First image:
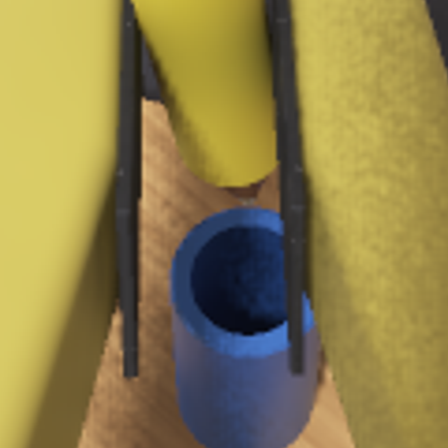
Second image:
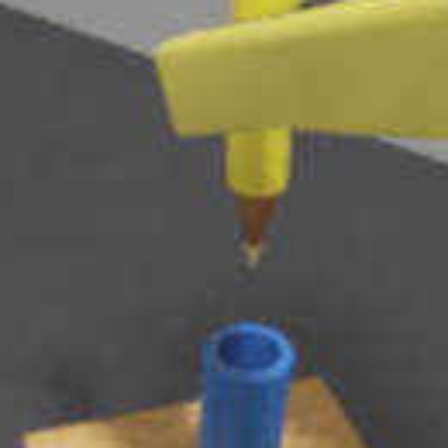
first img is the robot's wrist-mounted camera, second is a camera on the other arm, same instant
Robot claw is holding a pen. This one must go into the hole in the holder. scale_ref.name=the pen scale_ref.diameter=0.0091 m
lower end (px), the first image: [248, 201]
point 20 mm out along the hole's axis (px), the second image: [259, 251]
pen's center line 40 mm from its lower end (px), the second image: [262, 48]
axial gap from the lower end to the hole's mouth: 17 mm
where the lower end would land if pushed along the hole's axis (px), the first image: [247, 266]
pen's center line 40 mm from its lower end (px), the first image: [204, 21]
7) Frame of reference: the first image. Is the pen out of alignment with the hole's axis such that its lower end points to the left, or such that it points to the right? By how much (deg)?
right, 5°
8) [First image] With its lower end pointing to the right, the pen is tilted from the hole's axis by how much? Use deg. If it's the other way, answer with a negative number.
5
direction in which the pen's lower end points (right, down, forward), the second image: [0.04, 0.67, 0.74]
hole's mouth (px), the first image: [248, 279]
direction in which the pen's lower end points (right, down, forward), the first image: [0.10, 0.42, 0.90]
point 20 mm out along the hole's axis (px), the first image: [249, 203]
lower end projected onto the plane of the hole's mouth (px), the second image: [244, 346]
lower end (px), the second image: [253, 262]
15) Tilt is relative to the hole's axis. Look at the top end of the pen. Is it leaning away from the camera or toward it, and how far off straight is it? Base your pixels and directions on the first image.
Toward the camera, 2 degrees
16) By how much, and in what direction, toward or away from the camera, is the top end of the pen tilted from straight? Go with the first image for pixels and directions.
2° toward the camera
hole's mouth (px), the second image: [249, 350]
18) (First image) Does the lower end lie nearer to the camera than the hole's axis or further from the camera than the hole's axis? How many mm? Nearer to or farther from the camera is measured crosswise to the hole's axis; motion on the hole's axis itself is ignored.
further, 1 mm
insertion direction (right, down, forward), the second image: [-0.02, 0.73, 0.69]
